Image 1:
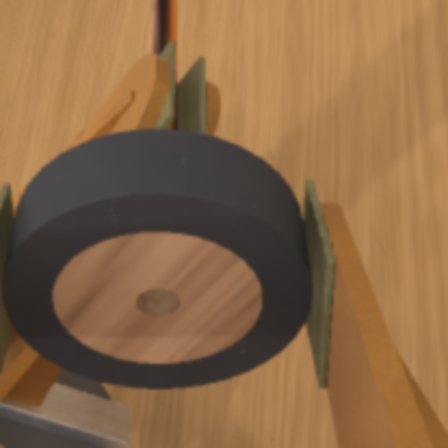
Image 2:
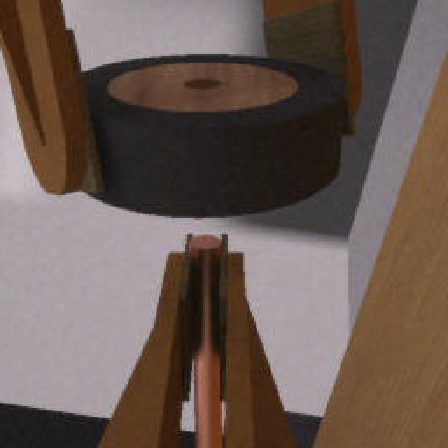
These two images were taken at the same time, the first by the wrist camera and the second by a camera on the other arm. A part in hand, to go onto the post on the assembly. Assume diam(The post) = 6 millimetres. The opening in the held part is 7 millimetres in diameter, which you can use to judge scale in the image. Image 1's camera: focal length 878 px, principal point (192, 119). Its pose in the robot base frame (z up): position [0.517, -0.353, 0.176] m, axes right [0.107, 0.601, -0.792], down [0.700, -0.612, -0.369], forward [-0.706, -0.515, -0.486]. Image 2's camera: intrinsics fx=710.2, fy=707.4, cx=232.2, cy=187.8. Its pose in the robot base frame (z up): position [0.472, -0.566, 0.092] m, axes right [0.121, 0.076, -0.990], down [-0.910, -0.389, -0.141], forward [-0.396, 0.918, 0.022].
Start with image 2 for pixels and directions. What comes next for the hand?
It's lined up and straight, so slide it straight on.
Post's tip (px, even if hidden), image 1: (161, 167)
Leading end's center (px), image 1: (159, 233)
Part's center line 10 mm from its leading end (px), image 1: (158, 279)
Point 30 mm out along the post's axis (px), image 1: (158, 298)
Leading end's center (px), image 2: (204, 162)
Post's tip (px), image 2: (205, 241)
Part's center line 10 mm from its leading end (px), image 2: (203, 110)
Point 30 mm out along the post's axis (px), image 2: (203, 89)
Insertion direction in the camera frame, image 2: [0.00, 0.92, 0.39]
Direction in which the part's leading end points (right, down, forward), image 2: [0.00, 0.92, 0.39]
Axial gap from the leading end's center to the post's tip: 0.016 m
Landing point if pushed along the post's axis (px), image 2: (205, 241)
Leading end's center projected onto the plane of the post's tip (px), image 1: (161, 167)
